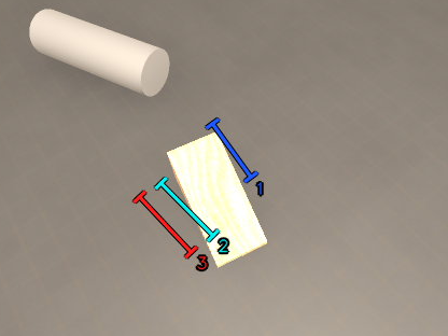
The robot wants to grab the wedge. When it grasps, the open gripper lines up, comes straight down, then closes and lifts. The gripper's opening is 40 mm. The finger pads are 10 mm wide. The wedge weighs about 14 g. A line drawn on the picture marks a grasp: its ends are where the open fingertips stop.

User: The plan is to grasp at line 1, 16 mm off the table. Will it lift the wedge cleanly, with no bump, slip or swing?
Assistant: No.
